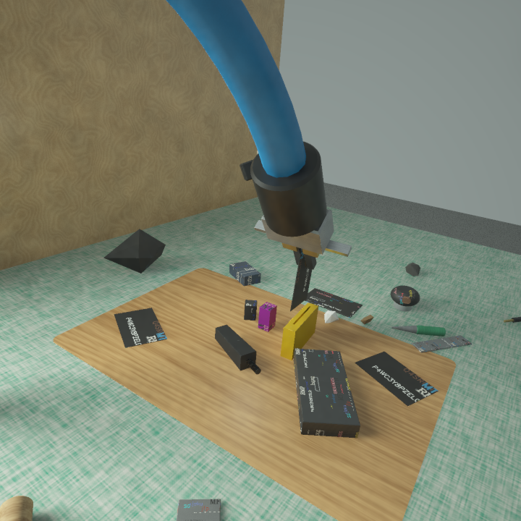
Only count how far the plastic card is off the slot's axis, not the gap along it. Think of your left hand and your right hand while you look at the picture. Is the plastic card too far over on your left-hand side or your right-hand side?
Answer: It's too far over on the left-hand side.
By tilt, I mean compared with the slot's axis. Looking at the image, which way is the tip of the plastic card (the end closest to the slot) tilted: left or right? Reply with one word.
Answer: left
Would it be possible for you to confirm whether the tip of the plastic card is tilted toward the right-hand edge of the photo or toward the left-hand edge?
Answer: It is tilted toward the left-hand edge.
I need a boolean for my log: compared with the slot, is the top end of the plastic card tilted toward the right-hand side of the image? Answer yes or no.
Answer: yes
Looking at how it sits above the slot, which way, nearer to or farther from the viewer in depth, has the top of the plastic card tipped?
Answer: Away from the viewer
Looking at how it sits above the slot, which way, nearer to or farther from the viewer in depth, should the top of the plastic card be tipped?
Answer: Toward the viewer
